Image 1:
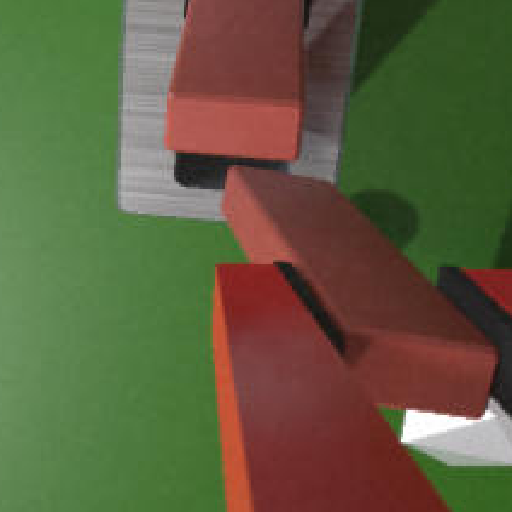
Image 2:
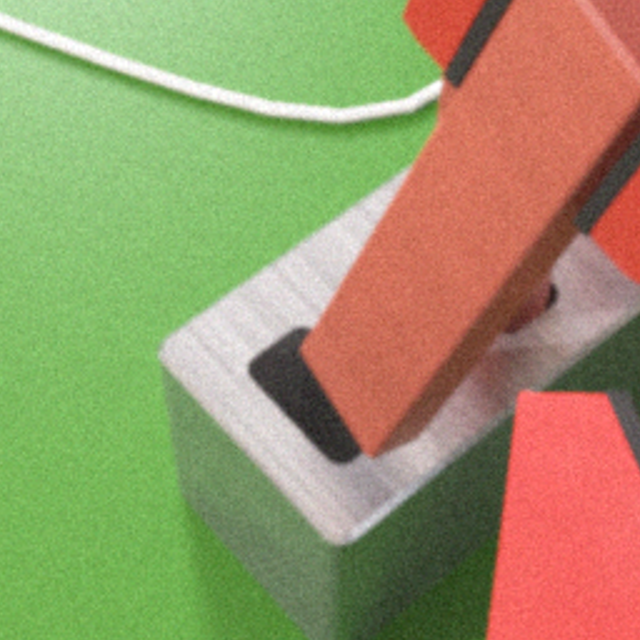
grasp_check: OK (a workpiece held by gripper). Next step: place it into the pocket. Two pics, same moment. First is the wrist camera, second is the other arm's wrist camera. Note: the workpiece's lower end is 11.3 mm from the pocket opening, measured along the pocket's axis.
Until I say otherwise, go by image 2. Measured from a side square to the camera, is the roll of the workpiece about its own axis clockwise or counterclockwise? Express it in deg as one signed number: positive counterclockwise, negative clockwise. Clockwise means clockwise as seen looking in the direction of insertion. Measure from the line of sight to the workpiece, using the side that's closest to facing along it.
-27
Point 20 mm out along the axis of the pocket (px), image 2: (322, 322)
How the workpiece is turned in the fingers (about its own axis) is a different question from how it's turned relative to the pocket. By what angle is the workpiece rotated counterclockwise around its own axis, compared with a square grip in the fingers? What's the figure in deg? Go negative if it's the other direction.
-8
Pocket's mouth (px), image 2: (321, 393)
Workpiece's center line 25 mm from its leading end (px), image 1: (305, 235)
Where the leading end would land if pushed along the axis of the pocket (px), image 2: (356, 432)
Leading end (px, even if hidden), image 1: (275, 195)
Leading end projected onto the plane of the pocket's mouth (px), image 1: (275, 167)
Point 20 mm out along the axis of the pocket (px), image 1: (227, 214)
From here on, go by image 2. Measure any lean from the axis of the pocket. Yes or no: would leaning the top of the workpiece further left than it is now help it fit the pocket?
yes
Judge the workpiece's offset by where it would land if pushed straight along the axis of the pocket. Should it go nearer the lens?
No
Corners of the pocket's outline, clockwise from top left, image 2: (239, 367), (305, 319), (404, 420), (338, 472)
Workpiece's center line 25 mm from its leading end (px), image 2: (424, 299)
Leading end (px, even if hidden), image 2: (358, 394)
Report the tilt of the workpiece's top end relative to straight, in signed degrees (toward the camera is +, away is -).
-2°
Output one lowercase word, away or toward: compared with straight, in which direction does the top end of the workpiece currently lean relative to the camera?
away
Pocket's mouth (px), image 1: (233, 162)
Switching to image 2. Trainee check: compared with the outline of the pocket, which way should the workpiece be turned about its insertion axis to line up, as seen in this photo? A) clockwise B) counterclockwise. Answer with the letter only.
B
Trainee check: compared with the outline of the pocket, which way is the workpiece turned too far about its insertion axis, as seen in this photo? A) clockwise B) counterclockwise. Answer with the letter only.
A
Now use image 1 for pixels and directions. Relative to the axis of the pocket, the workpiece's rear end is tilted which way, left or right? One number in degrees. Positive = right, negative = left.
11
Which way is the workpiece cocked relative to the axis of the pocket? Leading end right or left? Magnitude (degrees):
Left, 11°
